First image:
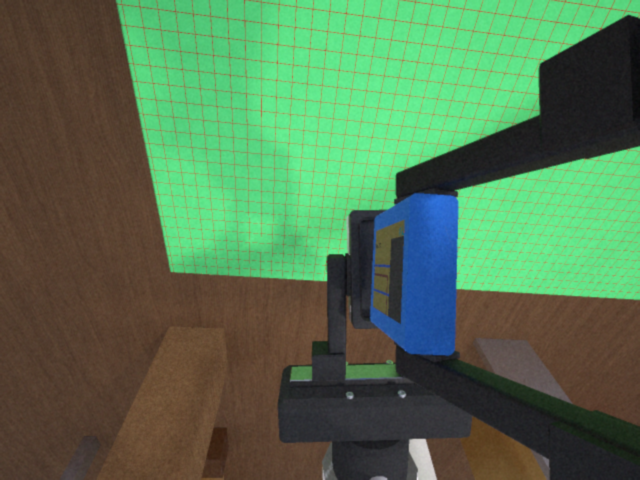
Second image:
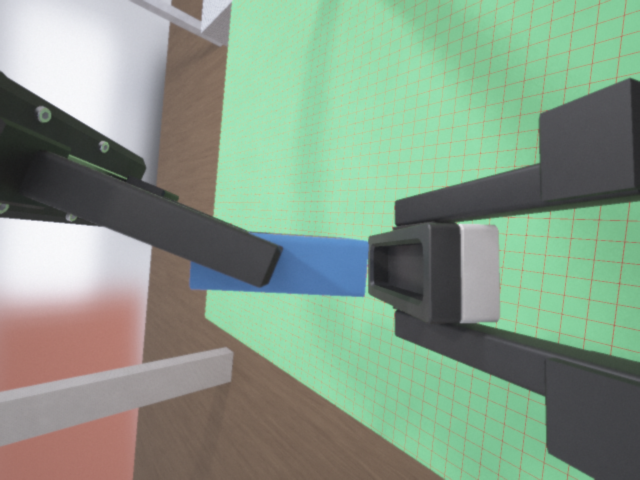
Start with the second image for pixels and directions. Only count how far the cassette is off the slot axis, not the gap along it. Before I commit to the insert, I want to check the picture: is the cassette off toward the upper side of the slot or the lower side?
It's off toward the upper side in the picture.

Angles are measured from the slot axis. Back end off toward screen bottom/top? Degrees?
Toward screen top, 3°

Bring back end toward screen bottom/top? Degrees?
Toward screen bottom, 3°

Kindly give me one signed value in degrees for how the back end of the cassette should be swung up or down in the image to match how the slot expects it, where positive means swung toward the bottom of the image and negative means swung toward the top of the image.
+3°
